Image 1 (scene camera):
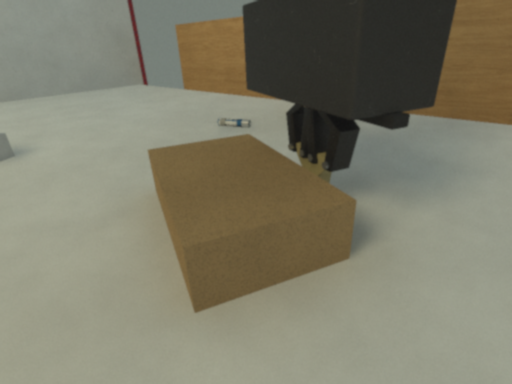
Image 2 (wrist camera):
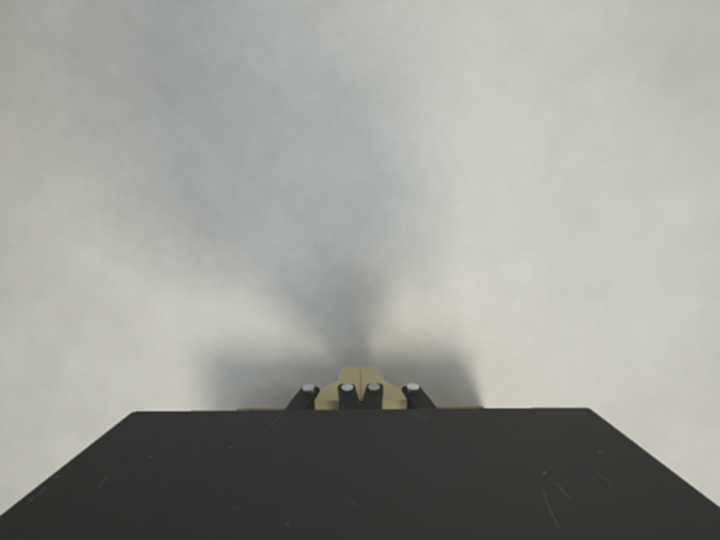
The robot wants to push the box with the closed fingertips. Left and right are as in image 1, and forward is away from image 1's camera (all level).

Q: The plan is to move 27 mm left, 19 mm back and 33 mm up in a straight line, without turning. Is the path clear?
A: No.
